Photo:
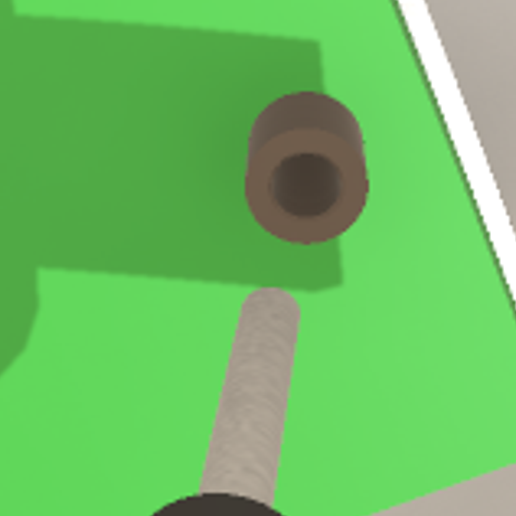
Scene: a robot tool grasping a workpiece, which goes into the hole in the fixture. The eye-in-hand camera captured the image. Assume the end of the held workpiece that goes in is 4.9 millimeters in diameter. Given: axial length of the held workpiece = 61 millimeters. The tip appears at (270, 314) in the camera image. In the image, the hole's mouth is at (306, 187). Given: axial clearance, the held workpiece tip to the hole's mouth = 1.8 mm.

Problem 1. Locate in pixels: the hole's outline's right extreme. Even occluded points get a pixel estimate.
(340, 187)

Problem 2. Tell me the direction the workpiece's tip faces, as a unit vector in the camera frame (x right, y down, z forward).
[0.00, -0.57, 0.82]

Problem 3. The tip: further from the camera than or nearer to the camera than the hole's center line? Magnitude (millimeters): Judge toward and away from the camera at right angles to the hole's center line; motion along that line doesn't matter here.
further, 10.4 mm

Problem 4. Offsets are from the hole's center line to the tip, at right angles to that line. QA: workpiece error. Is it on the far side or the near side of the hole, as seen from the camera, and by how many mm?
Far side, 10.4 mm

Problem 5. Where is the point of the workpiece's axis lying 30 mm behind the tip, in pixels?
(234, 504)

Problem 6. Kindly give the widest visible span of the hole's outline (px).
69 px

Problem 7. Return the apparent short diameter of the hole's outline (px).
63 px

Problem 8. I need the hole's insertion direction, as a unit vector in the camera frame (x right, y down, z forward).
[-0.07, -0.57, 0.82]

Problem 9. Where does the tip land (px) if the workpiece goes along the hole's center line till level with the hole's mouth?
(270, 305)

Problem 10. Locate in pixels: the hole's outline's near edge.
(307, 154)

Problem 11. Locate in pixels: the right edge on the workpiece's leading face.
(300, 315)

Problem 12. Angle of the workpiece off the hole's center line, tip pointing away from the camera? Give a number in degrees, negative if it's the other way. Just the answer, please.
+0.1

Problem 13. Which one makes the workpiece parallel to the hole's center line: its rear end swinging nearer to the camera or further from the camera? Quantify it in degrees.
further, 0.1°

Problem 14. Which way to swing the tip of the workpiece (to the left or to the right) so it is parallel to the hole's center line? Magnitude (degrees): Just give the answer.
left, 3.7°
